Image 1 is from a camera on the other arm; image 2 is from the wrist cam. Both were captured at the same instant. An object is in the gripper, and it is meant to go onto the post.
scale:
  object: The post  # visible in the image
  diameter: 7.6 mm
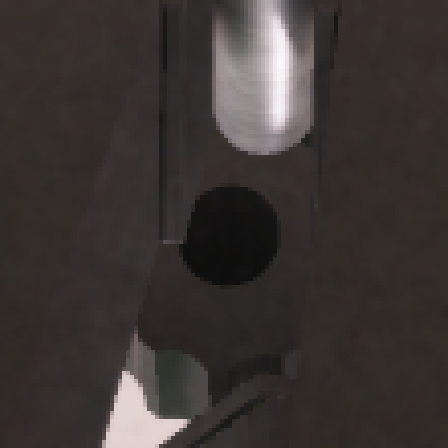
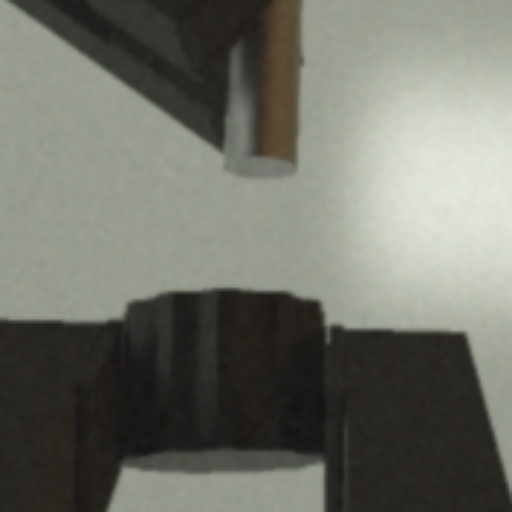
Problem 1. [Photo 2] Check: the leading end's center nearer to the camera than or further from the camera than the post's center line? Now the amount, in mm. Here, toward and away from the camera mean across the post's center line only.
Further, 2.8 mm
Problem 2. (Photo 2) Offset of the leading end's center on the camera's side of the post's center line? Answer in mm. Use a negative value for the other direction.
-2.8
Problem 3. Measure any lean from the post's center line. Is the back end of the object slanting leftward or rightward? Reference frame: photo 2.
It slants rightward.
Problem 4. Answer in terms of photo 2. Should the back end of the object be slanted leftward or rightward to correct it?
It should be slanted leftward.
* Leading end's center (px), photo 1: x=229, y=234
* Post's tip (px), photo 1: x=265, y=105
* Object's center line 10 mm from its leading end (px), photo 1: x=230, y=287
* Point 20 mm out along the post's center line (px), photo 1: x=261, y=233
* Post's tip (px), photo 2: x=260, y=168
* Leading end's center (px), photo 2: x=224, y=311
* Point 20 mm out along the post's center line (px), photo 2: x=250, y=371
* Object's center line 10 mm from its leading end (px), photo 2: x=223, y=416
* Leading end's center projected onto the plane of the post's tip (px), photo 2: x=232, y=175
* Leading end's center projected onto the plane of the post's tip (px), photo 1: x=229, y=144
